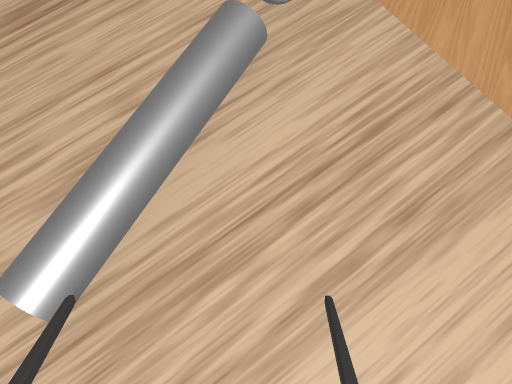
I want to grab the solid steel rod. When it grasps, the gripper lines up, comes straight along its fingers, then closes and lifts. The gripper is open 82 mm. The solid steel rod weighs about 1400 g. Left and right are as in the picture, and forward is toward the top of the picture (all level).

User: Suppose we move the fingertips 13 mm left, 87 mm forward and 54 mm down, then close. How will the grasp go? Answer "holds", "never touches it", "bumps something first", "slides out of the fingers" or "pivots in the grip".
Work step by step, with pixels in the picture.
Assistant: Open fingertips: (118, 142) and (273, 142)
Their height above the table: 24 mm
Way in: a finger hits the solid steel rod at (108, 157).
Answer: bumps something first
